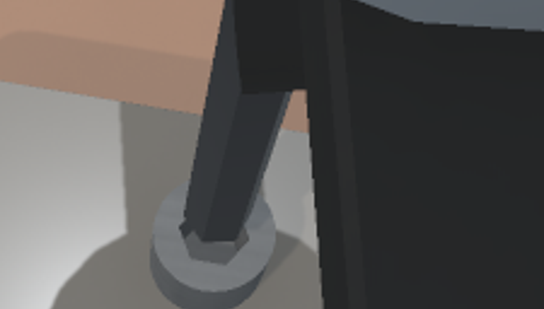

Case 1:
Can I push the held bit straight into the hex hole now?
No. Roll the held bit 14° clockwise, as seen from its back end. Then guide it straight in.
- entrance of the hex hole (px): (214, 232)
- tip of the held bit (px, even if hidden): (217, 214)
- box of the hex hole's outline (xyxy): [180, 201, 248, 264]
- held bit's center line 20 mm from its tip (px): (233, 153)
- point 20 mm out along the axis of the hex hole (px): (229, 177)
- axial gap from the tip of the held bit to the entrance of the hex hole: 6.7 mm
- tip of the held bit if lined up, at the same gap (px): (218, 215)
